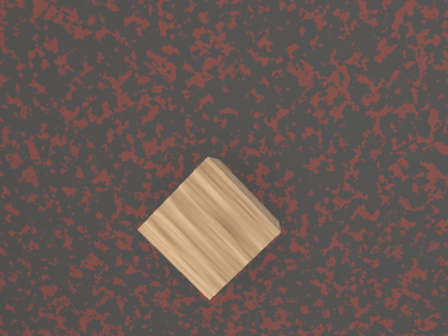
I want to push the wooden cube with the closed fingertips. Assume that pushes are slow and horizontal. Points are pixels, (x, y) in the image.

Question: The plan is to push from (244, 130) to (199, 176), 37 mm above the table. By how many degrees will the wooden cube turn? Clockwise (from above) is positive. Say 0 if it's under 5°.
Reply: -28
